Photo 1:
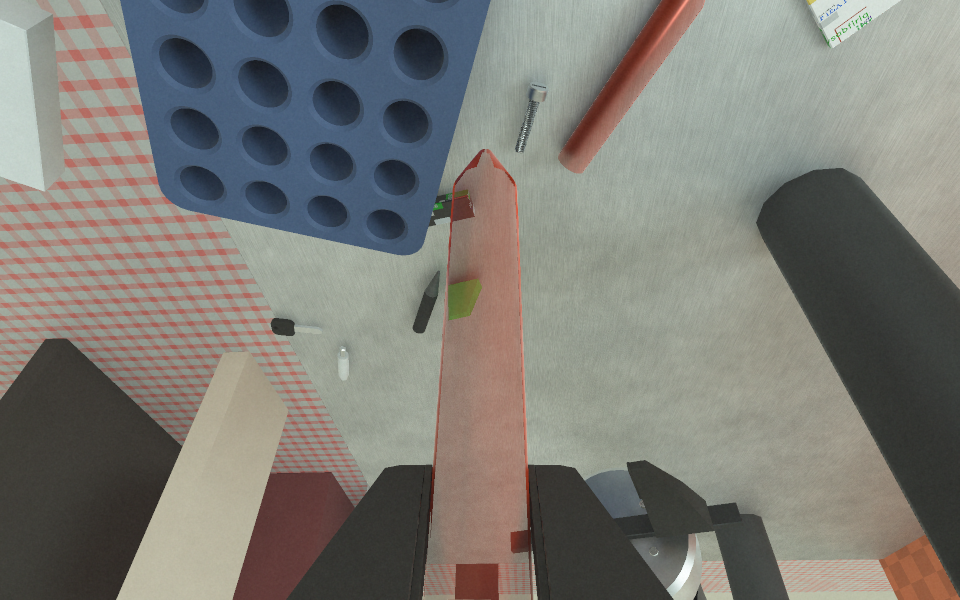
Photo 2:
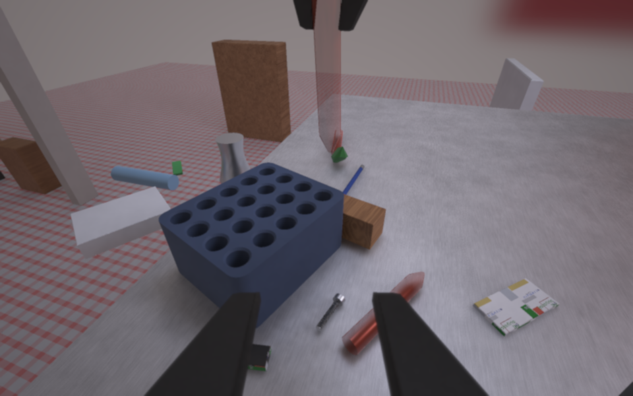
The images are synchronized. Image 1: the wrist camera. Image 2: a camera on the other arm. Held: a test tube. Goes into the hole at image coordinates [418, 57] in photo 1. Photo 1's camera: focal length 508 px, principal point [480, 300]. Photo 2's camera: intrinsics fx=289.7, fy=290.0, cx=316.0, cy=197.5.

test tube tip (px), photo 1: [485, 155]
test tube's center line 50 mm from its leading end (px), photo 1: [483, 287]
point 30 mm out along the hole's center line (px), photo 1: [410, 92]
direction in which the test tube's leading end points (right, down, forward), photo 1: [0.02, -0.81, 0.59]
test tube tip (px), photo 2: [330, 151]
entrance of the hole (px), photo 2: [305, 207]
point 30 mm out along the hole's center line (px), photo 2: [304, 182]
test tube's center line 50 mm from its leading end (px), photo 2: [328, 94]
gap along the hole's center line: 68.7 mm
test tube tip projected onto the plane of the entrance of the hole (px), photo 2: [328, 213]
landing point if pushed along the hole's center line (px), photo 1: [485, 59]
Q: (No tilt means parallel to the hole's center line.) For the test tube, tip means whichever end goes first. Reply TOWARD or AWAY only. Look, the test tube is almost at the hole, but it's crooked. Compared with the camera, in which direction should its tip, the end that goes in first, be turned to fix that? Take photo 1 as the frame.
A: AWAY
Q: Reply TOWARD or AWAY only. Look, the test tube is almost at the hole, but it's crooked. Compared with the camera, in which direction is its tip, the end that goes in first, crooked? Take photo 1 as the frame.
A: TOWARD
